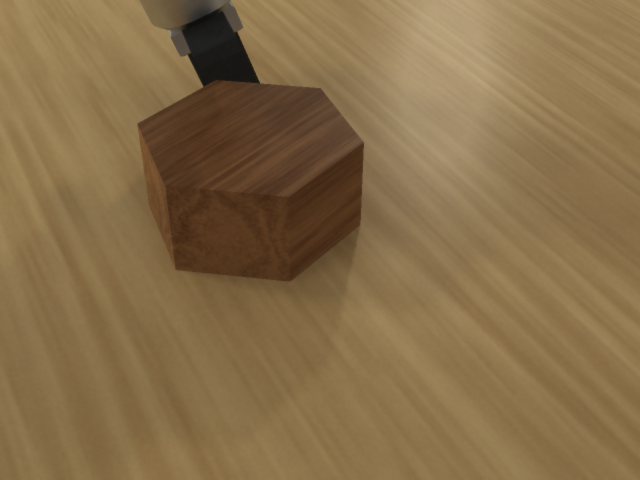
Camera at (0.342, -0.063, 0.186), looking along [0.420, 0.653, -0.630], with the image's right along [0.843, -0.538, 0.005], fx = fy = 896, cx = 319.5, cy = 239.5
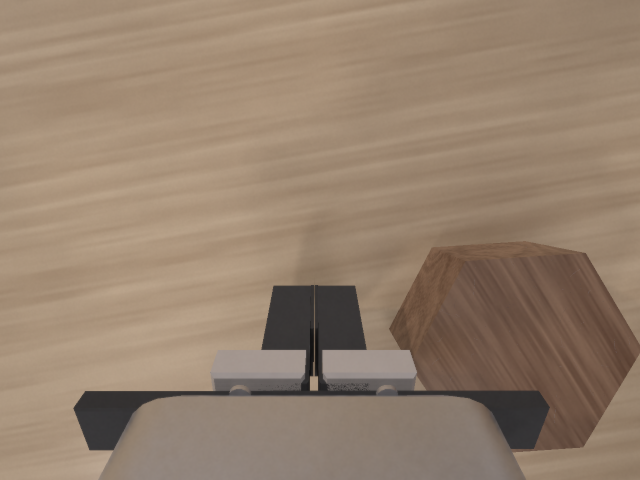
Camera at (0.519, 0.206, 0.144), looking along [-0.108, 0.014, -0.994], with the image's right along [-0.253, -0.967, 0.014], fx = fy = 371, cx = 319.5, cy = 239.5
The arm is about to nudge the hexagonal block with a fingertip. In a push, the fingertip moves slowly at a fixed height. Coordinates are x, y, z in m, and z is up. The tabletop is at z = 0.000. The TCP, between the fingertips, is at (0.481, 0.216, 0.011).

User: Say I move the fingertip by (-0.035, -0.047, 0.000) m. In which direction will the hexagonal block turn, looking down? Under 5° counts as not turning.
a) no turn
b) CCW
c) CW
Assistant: b

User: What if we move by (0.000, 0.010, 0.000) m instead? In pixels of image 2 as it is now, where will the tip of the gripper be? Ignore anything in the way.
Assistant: (288, 314)

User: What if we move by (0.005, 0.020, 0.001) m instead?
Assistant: (257, 310)
